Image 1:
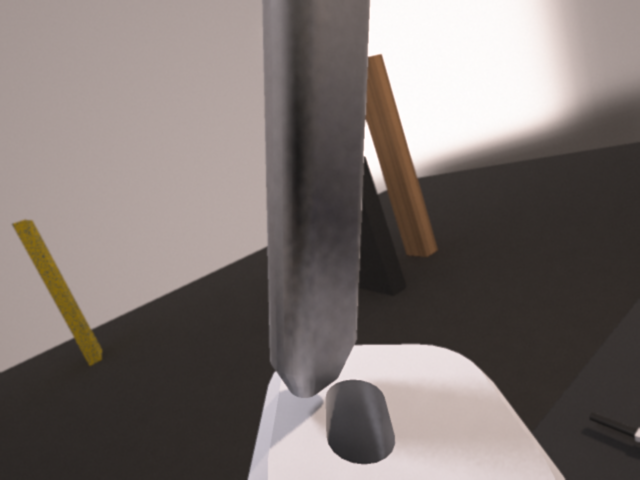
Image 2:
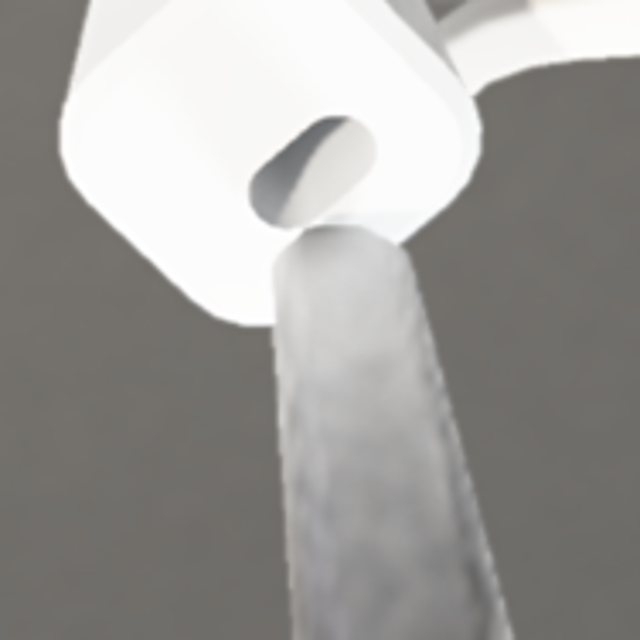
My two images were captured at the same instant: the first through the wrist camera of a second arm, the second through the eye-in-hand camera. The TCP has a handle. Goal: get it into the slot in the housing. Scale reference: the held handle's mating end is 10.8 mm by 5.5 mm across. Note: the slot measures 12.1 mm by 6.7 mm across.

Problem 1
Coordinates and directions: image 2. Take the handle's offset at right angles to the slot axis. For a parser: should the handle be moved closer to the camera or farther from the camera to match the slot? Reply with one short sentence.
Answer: It should be moved closer to the camera.
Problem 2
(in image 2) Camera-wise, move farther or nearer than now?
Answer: Nearer
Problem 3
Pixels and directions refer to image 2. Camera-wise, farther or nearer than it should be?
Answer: Farther
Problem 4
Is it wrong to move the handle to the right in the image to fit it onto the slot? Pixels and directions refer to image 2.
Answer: Yes
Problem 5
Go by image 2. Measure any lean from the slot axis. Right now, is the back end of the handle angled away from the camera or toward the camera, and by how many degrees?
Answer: Toward the camera, 2 degrees
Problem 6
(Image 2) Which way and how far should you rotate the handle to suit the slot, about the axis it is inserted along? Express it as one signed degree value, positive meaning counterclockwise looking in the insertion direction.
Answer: +42°
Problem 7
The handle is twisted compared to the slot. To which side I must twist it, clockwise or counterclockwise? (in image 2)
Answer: Counterclockwise
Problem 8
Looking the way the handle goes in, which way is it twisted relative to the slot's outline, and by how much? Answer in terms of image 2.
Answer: Clockwise, 42°
